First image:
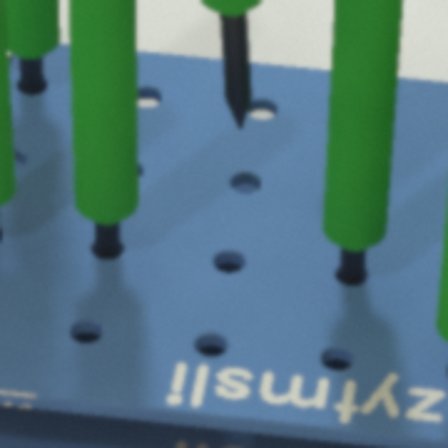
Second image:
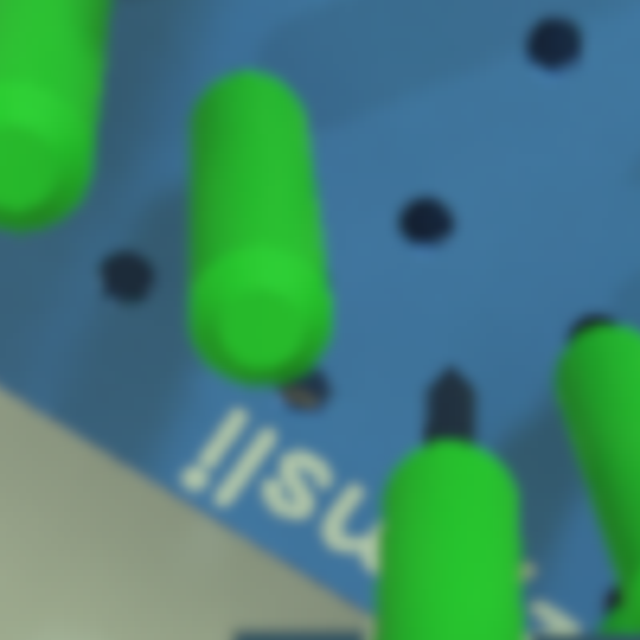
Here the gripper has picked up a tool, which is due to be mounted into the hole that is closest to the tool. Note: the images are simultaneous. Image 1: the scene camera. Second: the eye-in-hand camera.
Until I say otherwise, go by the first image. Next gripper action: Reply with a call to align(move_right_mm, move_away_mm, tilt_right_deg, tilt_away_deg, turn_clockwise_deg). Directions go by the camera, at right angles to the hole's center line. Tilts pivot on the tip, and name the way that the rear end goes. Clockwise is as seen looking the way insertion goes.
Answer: align(-1.1, 2.4, 4, 4, 0)
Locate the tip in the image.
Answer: [240, 128]
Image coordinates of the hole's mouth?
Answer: [229, 261]
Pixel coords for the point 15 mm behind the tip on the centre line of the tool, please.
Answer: [235, 43]
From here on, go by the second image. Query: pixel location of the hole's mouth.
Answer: [426, 225]
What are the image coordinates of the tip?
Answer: [450, 368]
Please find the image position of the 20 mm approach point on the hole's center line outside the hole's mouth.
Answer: [446, 306]
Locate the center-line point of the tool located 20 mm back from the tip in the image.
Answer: [449, 481]
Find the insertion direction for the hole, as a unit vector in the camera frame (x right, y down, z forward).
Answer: [-0.10, -0.50, 0.86]
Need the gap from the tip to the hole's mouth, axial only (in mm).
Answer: 25.9
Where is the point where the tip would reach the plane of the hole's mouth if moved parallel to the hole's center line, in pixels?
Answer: [424, 257]
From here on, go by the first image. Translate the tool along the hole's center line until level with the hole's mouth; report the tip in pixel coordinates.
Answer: [237, 272]
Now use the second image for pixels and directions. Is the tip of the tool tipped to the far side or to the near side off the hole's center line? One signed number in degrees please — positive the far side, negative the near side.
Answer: -0.6
